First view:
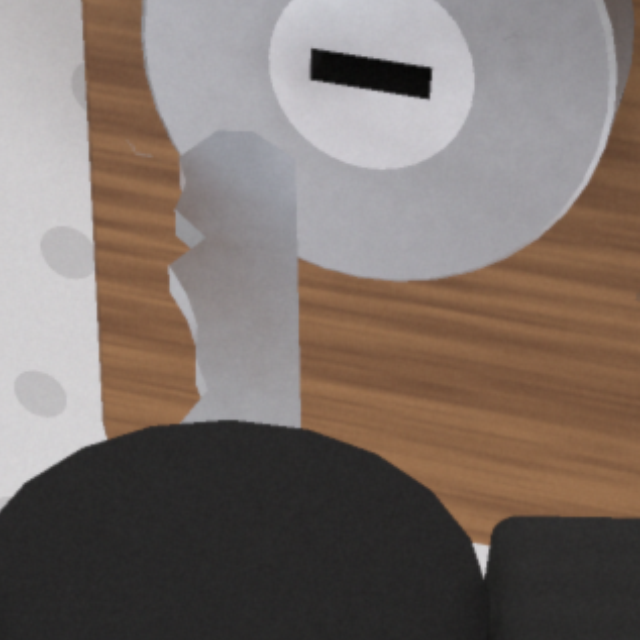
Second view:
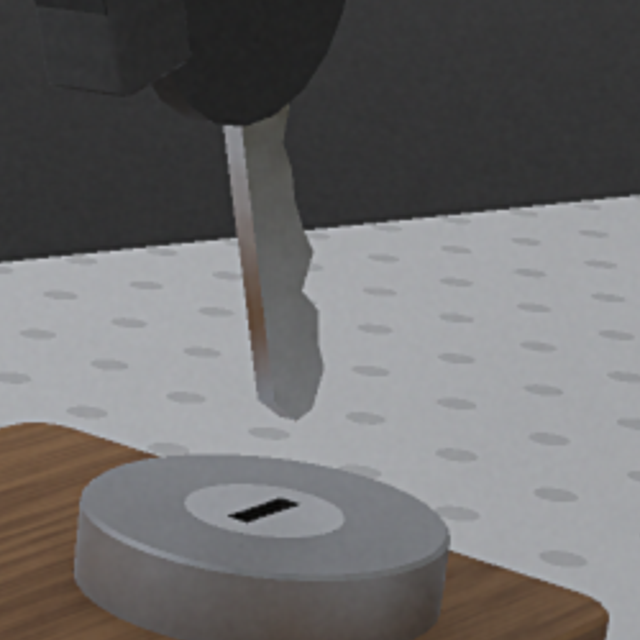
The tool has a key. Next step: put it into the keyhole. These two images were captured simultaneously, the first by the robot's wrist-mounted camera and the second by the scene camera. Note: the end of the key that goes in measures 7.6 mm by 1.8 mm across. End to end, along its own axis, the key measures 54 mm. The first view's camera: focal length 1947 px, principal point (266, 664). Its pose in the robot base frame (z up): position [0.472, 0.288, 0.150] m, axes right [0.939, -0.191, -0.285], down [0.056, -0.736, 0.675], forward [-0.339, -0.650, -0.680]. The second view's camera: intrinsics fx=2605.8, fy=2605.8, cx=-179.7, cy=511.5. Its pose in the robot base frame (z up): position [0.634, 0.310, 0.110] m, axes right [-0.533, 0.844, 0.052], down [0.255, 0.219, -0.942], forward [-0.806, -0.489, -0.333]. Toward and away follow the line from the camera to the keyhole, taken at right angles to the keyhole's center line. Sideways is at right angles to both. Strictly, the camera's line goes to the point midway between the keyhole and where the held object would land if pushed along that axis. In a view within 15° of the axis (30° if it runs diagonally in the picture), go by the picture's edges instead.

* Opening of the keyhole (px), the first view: (370, 73)
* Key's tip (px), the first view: (234, 143)
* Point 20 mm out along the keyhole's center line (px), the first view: (283, 237)
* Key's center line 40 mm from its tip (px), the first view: (226, 599)
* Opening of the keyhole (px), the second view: (264, 510)
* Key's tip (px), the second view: (295, 413)
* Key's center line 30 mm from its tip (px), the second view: (258, 91)
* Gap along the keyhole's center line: 7 mm
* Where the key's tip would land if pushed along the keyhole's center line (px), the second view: (287, 486)
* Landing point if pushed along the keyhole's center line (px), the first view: (265, 92)
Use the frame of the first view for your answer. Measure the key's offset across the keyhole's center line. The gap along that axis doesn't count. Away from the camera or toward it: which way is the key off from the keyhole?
away
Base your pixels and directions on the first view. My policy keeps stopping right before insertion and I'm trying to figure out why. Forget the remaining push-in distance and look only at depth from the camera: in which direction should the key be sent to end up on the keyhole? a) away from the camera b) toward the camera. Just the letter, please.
b
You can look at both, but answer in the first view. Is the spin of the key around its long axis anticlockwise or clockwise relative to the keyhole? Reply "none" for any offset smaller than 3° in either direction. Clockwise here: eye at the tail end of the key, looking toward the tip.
none
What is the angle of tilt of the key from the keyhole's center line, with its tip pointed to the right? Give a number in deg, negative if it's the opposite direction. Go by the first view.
-16
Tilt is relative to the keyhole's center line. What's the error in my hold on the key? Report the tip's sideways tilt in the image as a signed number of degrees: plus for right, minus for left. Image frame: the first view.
-16°
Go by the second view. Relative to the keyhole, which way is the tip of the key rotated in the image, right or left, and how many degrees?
Right, 12 degrees
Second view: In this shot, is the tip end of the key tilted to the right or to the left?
It's tilted to the right.
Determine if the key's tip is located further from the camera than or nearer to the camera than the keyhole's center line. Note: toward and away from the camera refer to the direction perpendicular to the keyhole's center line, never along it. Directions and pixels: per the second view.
Further
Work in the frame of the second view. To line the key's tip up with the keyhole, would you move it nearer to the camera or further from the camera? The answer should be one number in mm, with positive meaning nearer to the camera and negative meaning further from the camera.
7
